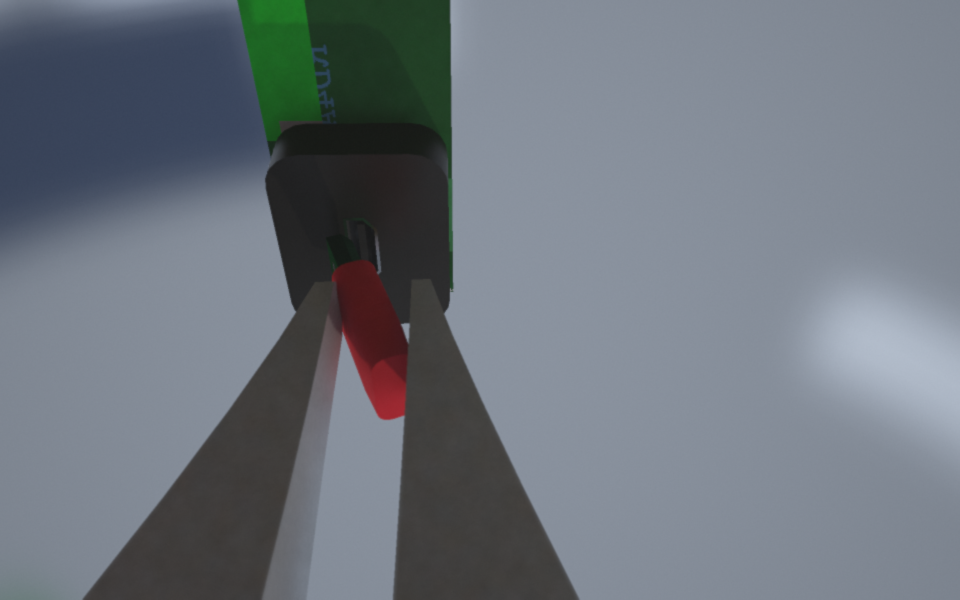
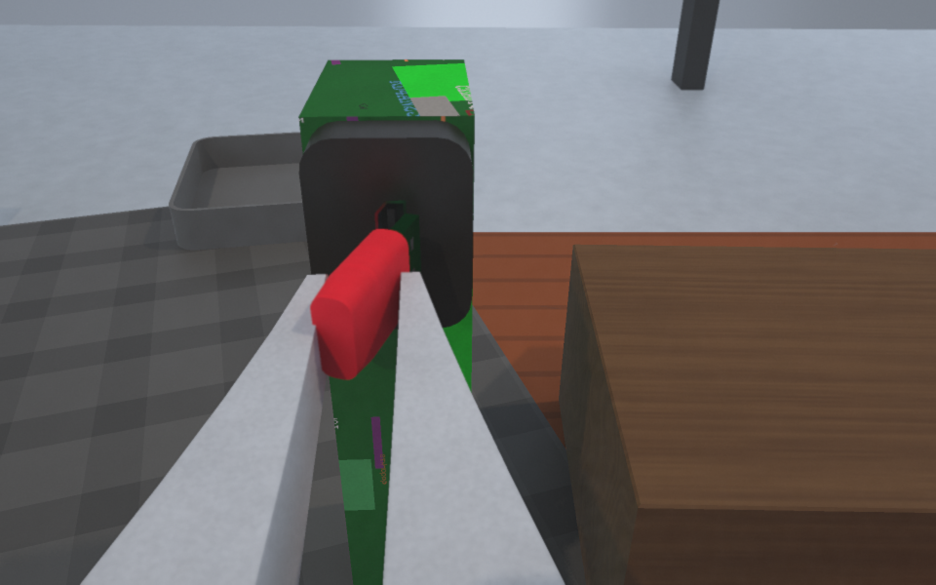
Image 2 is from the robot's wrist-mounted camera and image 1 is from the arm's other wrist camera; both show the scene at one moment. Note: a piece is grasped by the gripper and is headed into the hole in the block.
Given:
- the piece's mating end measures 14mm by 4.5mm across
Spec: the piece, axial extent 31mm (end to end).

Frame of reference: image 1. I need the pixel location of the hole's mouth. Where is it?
[363, 250]

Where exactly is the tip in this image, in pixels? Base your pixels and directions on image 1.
[342, 263]

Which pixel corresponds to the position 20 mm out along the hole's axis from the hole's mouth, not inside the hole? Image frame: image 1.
[355, 328]

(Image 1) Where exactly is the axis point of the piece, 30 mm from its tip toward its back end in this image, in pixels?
[392, 381]

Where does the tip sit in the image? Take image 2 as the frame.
[409, 247]

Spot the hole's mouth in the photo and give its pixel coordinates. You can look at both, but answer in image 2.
[391, 238]

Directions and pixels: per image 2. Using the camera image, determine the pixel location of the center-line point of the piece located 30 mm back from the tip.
[338, 334]

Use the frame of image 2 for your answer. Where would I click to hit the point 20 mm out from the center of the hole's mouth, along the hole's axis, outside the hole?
[386, 291]

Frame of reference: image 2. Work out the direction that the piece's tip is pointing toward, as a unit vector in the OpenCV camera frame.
[0.29, -0.50, 0.82]

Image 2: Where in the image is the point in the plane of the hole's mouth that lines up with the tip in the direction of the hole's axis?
[409, 238]

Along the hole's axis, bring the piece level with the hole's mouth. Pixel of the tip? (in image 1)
[344, 250]

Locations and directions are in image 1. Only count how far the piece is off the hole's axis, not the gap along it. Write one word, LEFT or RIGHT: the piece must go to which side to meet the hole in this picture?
RIGHT

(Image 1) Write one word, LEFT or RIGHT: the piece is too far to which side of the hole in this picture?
LEFT

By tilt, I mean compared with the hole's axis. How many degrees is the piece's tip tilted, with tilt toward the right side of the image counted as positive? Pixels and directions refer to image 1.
-19°

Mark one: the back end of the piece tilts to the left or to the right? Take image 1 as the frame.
right

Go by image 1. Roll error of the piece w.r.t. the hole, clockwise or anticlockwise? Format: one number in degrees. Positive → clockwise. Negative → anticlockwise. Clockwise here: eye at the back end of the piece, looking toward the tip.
-1
